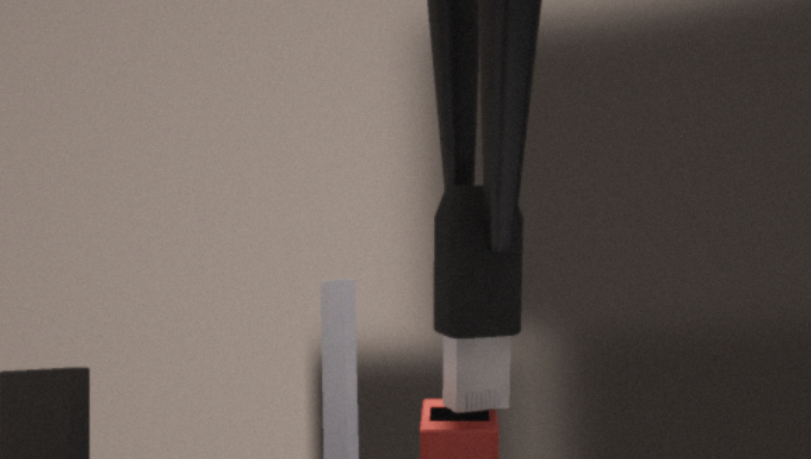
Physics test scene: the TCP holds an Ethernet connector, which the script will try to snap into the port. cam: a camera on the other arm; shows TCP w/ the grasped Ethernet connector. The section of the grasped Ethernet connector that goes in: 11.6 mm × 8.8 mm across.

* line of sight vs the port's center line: 64°
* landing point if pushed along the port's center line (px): (475,411)
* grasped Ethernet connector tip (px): (475,406)

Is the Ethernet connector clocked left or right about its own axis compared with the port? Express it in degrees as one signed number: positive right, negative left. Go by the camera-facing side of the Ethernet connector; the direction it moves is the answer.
+24
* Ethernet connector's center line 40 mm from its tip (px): (478,204)
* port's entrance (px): (459,413)
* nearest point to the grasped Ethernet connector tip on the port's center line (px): (459,408)
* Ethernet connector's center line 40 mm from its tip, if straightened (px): (477,207)

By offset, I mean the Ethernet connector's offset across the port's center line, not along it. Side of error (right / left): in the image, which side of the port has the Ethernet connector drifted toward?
Right
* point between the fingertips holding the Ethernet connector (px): (478,236)

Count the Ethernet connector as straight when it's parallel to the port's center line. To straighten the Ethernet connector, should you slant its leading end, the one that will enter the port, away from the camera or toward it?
away

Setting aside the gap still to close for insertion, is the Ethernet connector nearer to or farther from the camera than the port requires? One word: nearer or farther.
farther

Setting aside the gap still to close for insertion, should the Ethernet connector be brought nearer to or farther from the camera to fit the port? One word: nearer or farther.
nearer
